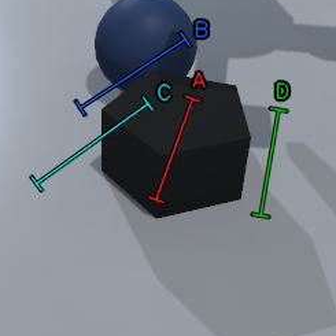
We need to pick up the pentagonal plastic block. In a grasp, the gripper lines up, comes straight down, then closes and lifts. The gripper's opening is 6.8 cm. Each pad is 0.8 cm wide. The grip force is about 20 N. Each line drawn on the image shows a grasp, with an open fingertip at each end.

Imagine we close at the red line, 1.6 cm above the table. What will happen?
It's held firmly, and lifts cleanly.
